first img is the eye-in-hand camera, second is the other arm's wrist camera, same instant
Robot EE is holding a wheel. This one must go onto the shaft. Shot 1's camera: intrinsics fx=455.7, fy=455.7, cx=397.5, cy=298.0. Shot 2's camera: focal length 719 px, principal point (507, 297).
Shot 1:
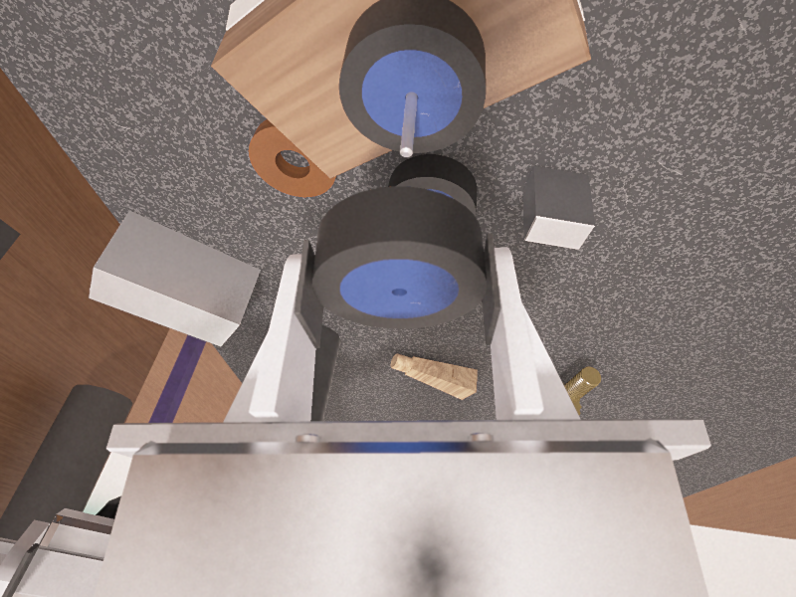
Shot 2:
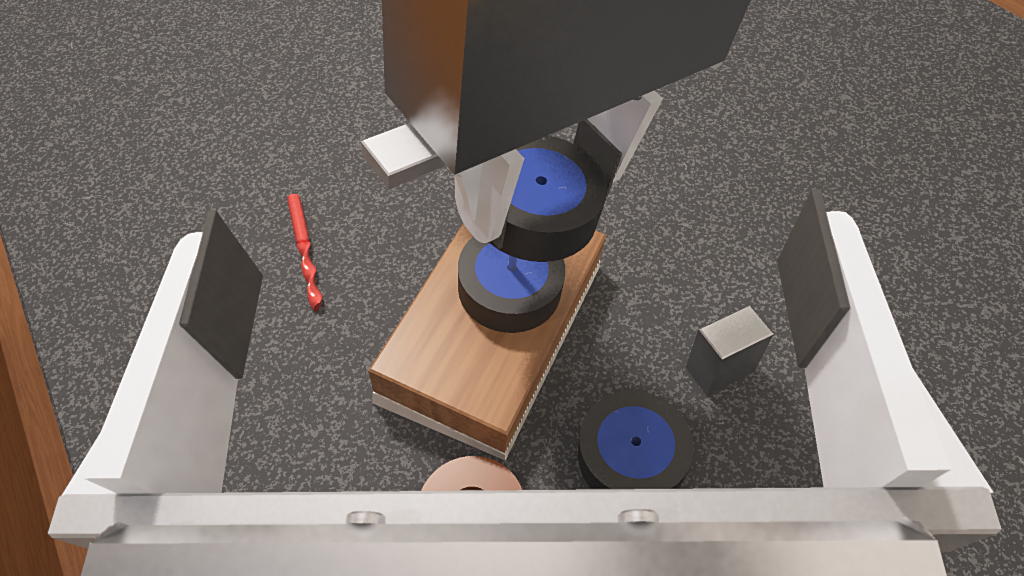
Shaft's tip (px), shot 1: (405, 154)
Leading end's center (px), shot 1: (399, 240)
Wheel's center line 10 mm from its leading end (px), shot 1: (399, 270)
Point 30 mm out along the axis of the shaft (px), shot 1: (397, 240)
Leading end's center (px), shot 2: (534, 212)
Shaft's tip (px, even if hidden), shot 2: (515, 232)
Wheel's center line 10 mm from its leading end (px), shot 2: (538, 193)
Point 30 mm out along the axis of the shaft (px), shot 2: (521, 181)
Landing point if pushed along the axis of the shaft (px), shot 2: (529, 250)
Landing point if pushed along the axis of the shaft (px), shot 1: (405, 179)
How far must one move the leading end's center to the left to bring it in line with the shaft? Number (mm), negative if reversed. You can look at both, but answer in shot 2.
6.1
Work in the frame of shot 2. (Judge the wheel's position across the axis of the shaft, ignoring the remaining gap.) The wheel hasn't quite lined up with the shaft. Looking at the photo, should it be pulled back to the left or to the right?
It should be pulled back to the left.
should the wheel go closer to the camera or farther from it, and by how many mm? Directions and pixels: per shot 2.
farther from the camera, 7.9 mm
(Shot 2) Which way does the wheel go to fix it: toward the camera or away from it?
Away from the camera, 7.9 mm.
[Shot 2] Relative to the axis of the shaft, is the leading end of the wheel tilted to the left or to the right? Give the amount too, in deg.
3° left
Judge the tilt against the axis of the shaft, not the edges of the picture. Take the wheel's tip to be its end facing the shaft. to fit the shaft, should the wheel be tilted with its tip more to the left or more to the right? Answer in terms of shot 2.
right
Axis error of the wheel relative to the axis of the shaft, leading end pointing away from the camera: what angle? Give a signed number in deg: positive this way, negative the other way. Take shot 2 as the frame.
-3
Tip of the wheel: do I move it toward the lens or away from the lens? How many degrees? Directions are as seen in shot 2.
Away from the lens, 3°
